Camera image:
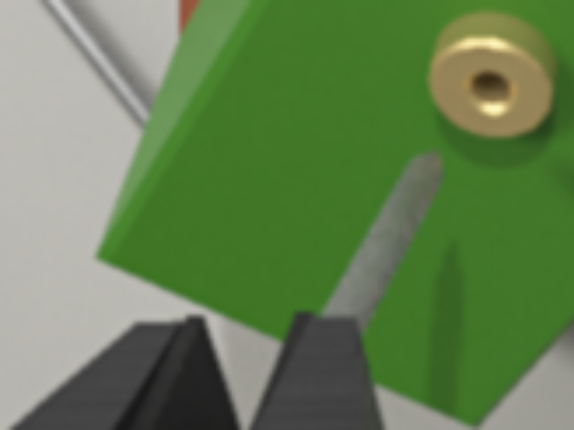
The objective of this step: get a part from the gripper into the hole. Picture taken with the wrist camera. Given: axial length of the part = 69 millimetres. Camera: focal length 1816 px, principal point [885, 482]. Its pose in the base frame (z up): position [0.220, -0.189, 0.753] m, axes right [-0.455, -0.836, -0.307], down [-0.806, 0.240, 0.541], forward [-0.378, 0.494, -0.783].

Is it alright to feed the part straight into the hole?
Not yet. Swing the part's back end 6° right and 17° farther from the camera, pivoting on its tip. Shift the part 0.0038 m right and 0.0017 m closer to the camera. Then slide it straight in.
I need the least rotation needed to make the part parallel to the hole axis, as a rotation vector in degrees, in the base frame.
[-8, -16, -6]
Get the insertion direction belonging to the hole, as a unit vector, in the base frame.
[0.38, 0.15, -0.91]
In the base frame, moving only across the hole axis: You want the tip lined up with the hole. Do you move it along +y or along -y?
-y
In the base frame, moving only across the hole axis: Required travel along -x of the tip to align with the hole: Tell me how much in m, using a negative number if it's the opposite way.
0.0016
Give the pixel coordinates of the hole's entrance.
[490, 92]
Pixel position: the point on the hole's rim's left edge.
[469, 86]
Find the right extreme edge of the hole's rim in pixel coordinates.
[510, 97]
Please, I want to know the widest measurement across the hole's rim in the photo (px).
42
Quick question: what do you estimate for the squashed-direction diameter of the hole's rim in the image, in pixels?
32
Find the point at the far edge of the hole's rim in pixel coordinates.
[486, 107]
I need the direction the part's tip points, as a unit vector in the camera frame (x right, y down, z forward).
[-0.01, -0.52, 0.85]
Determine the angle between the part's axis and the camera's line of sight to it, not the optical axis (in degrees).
25
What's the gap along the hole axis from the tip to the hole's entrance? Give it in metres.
0.0088 m
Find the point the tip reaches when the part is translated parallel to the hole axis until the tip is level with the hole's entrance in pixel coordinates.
[449, 95]
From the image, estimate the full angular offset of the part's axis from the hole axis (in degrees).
18
